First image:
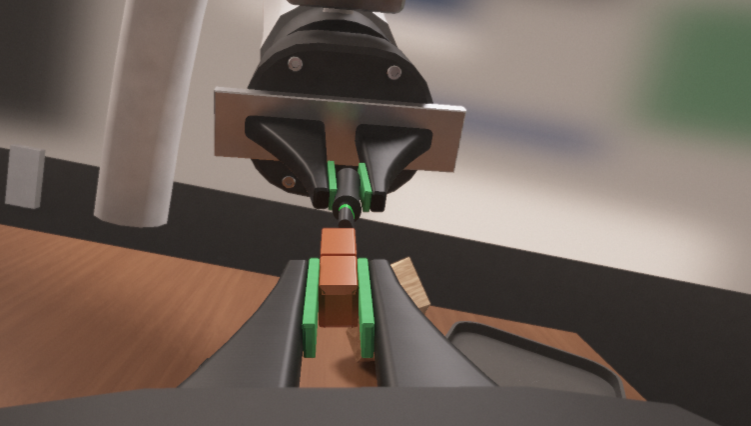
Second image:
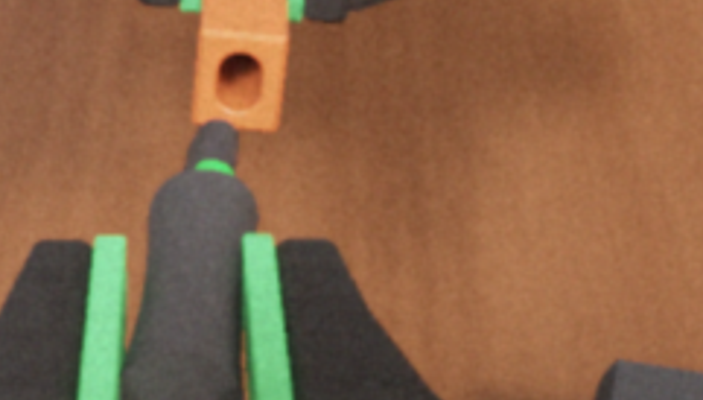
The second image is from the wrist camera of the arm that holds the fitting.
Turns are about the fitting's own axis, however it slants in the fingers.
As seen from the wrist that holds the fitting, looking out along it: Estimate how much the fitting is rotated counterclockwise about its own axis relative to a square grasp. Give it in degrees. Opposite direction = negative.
-27
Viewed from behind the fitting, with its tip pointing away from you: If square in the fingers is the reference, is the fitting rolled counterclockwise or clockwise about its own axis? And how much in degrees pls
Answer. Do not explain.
clockwise, 27°
